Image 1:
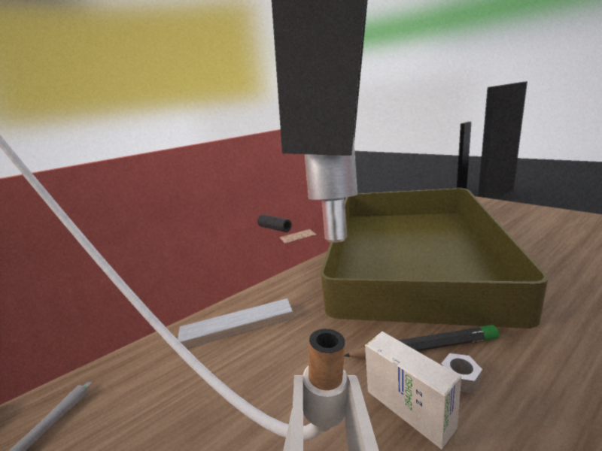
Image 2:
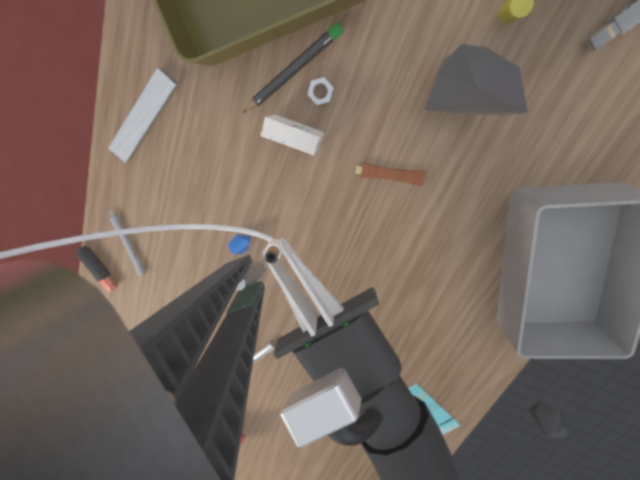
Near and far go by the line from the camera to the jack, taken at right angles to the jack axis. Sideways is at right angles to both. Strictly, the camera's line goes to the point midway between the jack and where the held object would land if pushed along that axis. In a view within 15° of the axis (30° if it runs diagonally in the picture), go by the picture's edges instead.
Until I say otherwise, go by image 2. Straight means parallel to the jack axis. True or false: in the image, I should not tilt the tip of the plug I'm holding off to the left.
False
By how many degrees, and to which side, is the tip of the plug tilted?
11.4° to the right
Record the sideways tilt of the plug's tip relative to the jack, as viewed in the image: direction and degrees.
Right, 11.4°
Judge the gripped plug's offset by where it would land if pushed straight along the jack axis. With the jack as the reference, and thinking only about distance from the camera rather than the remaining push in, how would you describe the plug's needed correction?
Further from the camera
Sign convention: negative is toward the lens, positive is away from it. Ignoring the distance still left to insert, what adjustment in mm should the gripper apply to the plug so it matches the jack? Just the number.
3.9
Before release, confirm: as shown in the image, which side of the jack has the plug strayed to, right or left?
Left
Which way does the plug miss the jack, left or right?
left
